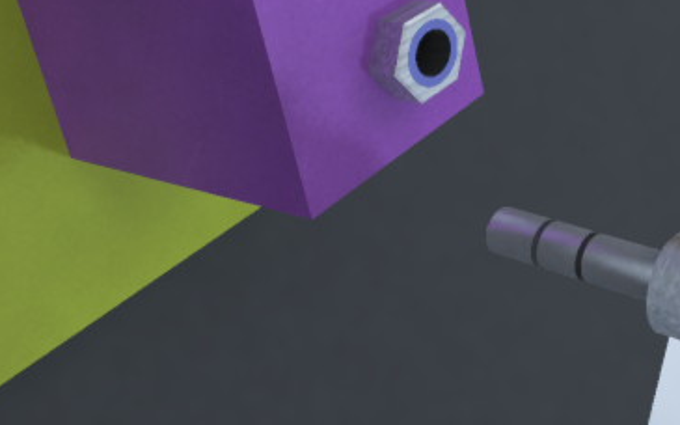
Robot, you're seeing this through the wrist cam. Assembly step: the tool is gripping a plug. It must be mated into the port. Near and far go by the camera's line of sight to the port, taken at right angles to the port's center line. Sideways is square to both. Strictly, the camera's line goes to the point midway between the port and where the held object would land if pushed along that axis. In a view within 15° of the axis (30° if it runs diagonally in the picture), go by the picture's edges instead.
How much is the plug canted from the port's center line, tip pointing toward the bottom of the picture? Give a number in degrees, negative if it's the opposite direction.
-3
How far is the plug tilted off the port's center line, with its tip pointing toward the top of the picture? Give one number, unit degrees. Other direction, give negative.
3
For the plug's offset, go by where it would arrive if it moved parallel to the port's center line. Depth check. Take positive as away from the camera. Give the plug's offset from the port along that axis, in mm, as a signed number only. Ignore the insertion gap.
+13
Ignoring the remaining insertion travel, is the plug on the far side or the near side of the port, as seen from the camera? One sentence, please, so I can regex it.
It is on the far side.
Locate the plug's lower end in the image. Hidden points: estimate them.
[496, 227]
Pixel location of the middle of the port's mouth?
[433, 52]
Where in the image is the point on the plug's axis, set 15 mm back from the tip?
[580, 253]
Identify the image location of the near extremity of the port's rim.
[416, 48]
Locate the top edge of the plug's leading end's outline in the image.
[501, 211]
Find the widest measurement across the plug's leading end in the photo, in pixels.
34 px
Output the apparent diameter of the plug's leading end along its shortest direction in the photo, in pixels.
19 px
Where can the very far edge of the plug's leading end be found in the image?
[506, 228]
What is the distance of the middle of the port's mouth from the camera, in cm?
15.2 cm
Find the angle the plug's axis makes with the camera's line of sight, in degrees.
52 degrees
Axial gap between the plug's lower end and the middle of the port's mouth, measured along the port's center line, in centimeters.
0.8 cm
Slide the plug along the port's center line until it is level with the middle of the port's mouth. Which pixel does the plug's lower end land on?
[451, 217]
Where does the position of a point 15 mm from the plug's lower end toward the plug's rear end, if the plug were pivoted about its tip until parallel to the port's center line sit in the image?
[582, 247]
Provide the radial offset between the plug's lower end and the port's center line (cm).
2.5 cm
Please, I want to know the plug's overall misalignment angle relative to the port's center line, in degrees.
3 degrees
